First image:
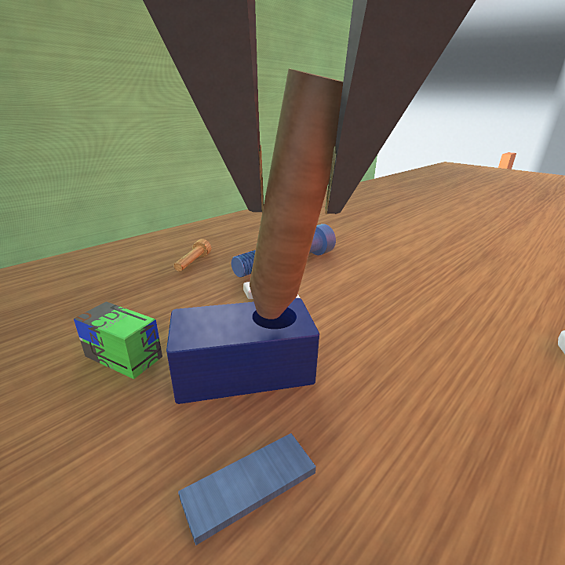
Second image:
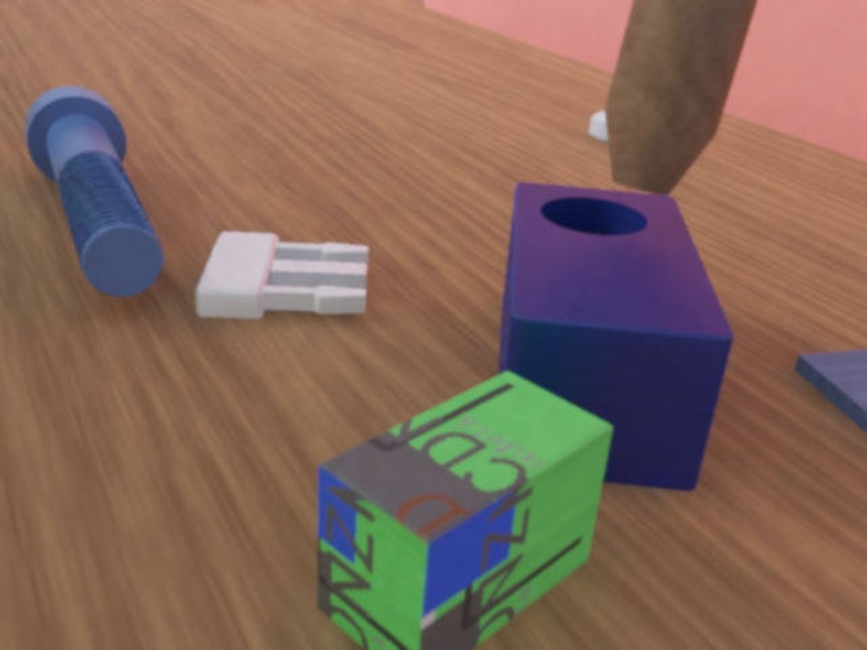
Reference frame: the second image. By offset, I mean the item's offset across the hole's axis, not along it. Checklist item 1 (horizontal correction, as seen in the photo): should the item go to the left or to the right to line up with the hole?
Left
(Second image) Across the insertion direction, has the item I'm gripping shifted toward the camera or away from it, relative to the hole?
It has shifted toward the camera.
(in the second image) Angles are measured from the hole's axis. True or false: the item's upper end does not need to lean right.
true
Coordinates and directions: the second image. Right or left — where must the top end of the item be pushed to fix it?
It must be pushed to the left.
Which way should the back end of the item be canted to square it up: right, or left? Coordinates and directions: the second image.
It should be canted left.
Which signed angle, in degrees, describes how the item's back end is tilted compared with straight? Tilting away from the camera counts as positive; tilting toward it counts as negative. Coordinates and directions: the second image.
+10°
